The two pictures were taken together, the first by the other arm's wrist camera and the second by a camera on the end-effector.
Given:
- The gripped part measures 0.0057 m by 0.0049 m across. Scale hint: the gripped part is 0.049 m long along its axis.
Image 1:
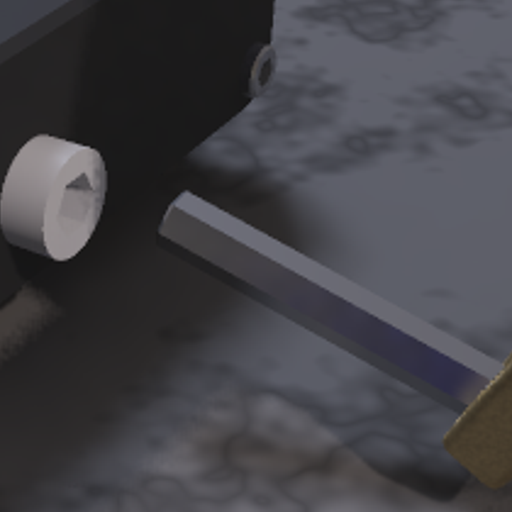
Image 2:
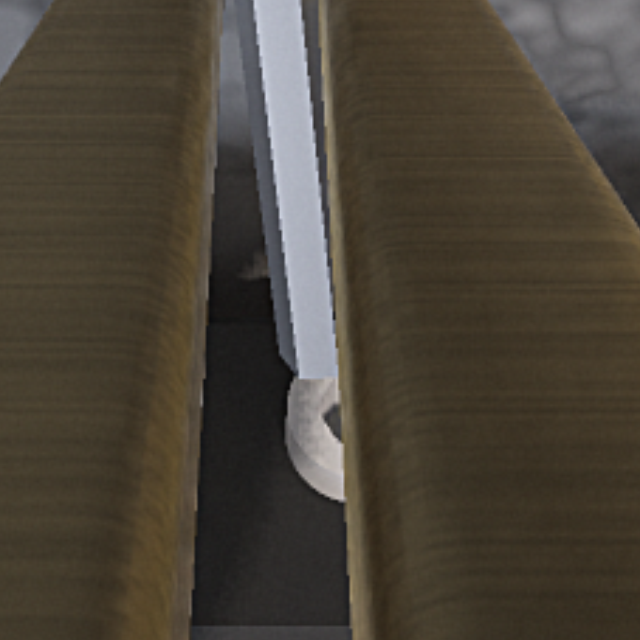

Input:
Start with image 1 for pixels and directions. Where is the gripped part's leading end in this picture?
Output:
(169, 217)
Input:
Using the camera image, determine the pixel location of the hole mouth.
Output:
(75, 205)
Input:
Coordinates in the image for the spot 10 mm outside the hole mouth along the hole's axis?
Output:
(166, 233)
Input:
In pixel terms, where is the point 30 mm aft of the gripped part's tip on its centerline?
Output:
(456, 375)
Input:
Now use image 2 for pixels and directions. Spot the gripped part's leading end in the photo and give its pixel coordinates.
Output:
(319, 355)
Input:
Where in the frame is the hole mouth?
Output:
(357, 407)
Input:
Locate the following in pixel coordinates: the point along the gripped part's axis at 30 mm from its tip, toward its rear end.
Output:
(282, 24)
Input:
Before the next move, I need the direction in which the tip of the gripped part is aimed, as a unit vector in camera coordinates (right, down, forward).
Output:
[0.09, 0.84, 0.54]
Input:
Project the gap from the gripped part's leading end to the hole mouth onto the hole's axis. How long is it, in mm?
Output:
8.4 mm
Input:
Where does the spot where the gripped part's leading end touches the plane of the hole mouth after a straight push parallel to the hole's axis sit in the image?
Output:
(316, 404)
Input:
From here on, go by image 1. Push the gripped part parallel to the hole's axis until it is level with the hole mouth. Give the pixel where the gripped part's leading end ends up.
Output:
(93, 193)
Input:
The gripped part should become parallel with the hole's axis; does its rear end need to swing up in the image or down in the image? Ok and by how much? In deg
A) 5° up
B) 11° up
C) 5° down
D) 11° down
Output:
B
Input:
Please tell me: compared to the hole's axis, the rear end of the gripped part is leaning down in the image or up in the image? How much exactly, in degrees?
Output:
down, 11°
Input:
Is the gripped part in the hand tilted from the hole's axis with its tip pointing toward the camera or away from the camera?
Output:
toward
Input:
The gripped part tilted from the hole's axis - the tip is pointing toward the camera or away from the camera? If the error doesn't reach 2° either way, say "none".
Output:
toward
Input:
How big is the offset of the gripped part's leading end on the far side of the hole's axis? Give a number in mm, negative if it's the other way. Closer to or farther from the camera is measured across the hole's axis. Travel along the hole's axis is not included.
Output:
2.7
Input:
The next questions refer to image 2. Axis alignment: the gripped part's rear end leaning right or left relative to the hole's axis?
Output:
left
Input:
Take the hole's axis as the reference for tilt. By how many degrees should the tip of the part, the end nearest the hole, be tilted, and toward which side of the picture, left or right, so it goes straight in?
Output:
7° to the left
